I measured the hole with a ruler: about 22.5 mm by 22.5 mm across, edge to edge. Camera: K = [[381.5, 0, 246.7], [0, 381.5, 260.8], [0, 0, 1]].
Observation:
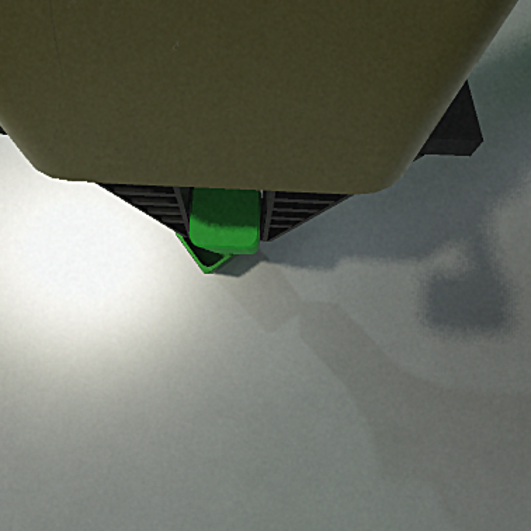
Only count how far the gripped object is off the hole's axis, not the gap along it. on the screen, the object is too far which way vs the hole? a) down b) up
b
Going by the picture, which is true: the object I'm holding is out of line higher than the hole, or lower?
higher
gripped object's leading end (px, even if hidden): [235, 229]
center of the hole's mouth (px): [211, 237]
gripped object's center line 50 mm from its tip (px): [225, 213]
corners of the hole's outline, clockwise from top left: [178, 232], [216, 204], [244, 242], [206, 270]
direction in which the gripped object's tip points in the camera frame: [0.03, 0.02, 1.00]
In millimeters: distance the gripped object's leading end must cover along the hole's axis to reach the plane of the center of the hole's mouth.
Can't tell exactly when looking along the axis: about 0 to 17 mm. A look from the side would help.
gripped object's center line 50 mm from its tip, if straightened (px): [231, 211]
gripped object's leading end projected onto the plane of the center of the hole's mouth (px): [236, 232]
